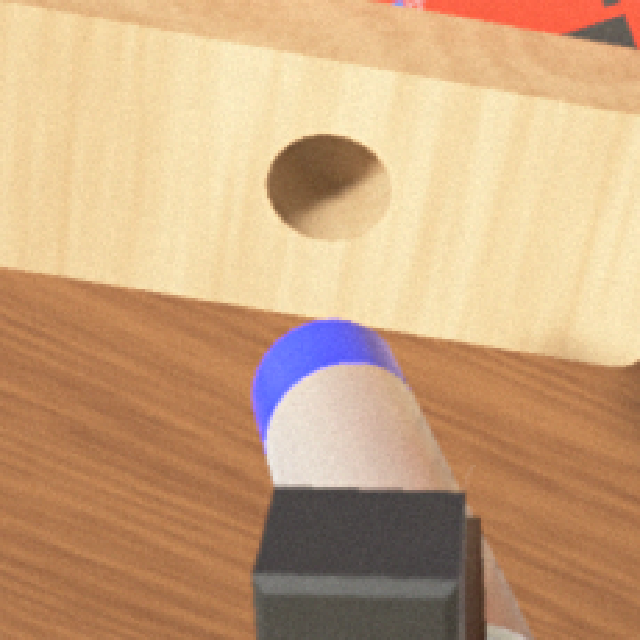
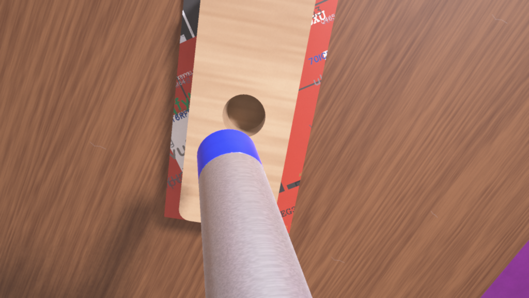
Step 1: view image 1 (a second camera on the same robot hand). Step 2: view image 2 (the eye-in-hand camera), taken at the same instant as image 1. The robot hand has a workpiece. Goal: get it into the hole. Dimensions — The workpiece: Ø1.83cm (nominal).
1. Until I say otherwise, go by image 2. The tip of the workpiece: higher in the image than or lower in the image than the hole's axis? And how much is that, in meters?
lower, 0.0056 m
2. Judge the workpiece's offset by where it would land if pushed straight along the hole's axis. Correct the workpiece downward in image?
No
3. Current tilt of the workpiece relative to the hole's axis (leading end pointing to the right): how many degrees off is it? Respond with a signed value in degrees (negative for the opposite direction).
-13
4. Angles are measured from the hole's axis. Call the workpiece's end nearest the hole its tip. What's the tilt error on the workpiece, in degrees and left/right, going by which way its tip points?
13° left
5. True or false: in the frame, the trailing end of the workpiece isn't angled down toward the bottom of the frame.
False
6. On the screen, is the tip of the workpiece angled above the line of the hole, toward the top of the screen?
Yes
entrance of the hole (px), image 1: (329, 188)
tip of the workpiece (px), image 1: (326, 385)
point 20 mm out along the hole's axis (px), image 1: (309, 262)
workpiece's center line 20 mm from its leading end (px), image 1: (355, 462)
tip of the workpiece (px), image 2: (226, 154)
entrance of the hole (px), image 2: (244, 116)
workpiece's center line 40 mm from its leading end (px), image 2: (250, 261)
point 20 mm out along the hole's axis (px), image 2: (240, 123)
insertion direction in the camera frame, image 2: [0.00, -0.25, 0.97]
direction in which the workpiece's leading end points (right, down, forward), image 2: [-0.22, -0.52, 0.82]
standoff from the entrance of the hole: 0.0433 m
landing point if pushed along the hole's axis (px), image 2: (238, 128)
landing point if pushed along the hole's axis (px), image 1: (366, 204)
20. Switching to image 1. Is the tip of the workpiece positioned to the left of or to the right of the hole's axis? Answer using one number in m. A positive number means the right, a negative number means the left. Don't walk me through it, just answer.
0.0061
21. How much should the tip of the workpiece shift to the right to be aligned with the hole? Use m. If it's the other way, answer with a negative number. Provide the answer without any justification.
-0.0061
